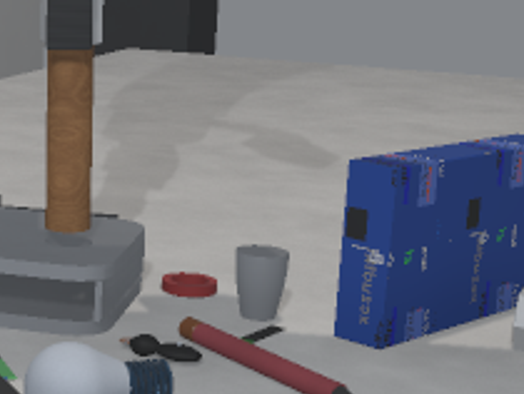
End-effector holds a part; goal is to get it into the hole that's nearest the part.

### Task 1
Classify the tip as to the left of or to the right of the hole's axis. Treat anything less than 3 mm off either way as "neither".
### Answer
neither
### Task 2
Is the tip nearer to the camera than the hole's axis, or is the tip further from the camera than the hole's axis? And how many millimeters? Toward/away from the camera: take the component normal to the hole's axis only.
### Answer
Unclear from this view: probably between 2.0 mm nearer and 19.0 mm further. I'd look again from closer, or from another side.
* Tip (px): (67, 227)
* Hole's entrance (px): (68, 241)
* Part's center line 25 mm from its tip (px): (68, 175)
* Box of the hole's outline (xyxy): [44, 236, 92, 247]
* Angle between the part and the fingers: 0 degrees
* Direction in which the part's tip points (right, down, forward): [-0.01, 0.97, 0.23]
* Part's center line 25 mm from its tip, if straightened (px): (70, 175)
